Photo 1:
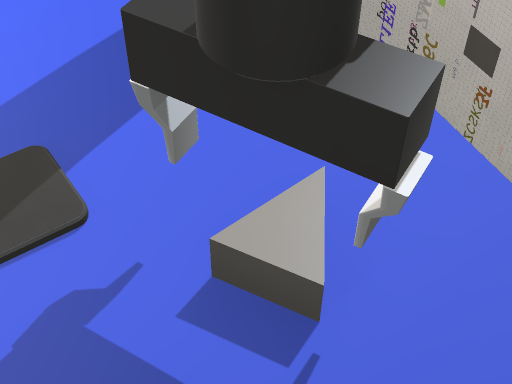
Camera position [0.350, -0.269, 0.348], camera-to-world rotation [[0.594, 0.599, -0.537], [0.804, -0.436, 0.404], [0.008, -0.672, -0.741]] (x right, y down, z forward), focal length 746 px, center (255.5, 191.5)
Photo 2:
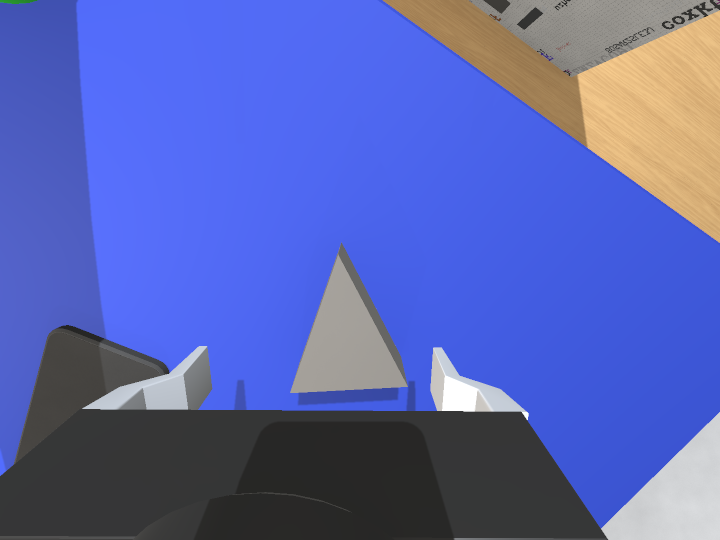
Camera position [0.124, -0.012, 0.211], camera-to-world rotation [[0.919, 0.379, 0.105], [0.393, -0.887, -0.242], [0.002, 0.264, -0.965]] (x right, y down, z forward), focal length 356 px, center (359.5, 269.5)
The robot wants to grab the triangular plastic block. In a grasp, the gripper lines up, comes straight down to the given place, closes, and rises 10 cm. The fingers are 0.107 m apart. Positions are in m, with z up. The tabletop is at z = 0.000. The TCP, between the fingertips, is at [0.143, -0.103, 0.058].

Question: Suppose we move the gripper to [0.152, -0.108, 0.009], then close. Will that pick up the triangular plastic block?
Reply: Yes

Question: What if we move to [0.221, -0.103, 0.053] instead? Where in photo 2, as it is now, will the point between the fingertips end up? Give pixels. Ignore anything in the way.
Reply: [462, 416]
